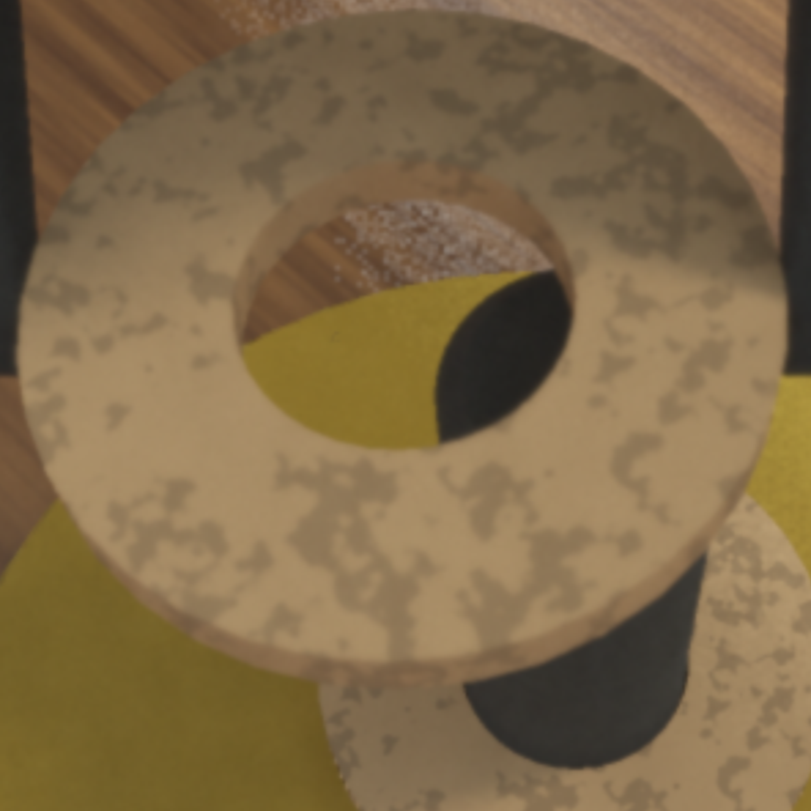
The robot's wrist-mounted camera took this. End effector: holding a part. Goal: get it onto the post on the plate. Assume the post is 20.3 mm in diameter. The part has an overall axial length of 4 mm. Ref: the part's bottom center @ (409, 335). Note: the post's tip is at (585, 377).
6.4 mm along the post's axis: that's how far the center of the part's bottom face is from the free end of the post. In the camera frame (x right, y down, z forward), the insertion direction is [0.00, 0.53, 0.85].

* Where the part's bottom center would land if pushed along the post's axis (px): (415, 384)
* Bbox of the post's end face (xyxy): [463, 275, 707, 487]
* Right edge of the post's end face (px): (707, 372)
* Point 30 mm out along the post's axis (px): (596, 96)
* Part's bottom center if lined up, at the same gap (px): (587, 328)
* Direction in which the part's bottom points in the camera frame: [0.00, 0.54, 0.84]

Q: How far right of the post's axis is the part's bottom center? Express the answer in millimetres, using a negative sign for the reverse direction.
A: -11.3

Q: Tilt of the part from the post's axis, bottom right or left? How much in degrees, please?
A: 0°
